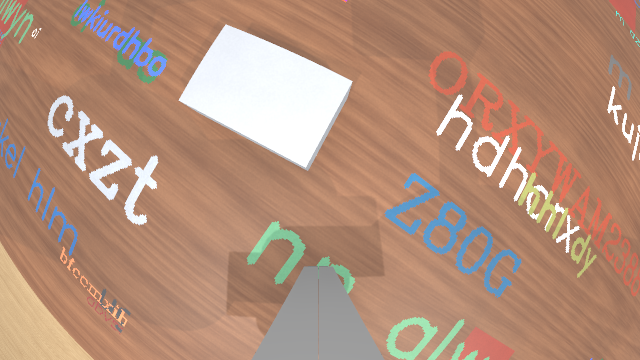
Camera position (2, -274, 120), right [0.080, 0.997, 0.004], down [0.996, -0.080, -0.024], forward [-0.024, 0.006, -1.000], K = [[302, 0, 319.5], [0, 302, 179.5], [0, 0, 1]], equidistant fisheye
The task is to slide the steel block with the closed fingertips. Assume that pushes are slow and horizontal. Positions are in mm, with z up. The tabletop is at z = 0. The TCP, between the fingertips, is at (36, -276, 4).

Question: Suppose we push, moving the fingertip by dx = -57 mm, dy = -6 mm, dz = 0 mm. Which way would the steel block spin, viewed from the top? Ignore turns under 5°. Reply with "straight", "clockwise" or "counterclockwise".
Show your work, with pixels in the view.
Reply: The push goes from (318, 274) to (290, 131).
In the view, it goes mostly up.
The center of mass is at (266, 97). Projected to the push's height, it's at (269, 101).
The push's line passes right of the center of mass.
Pushing up, right of the center of mass, turns it counterclockwise.
Answer: counterclockwise
